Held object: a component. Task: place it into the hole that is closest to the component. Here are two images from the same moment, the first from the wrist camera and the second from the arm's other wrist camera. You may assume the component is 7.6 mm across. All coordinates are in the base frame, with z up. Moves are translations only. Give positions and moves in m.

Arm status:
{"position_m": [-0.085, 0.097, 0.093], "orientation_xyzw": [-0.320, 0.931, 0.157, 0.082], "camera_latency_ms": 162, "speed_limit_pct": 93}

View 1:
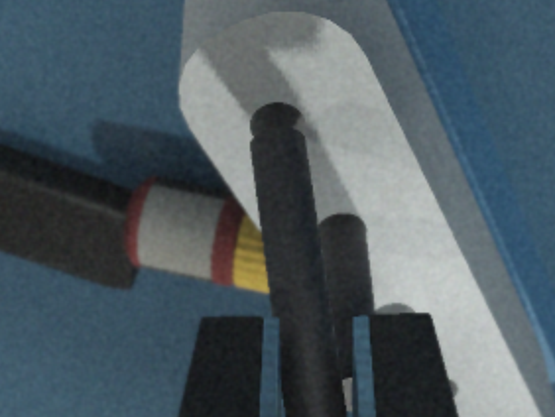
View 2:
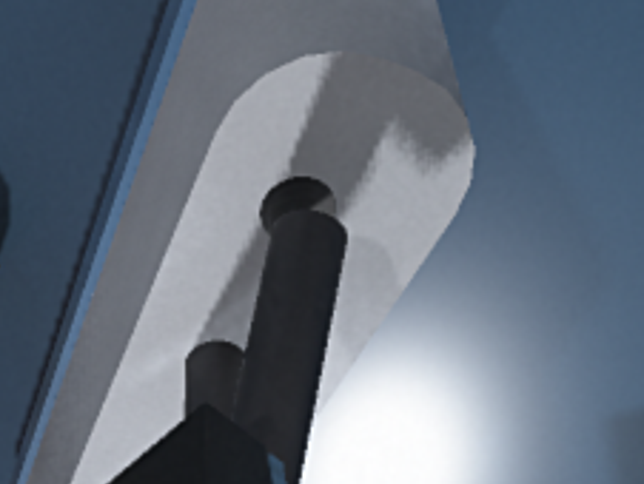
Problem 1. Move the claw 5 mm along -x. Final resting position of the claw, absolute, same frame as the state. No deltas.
[-0.090, 0.097, 0.093]
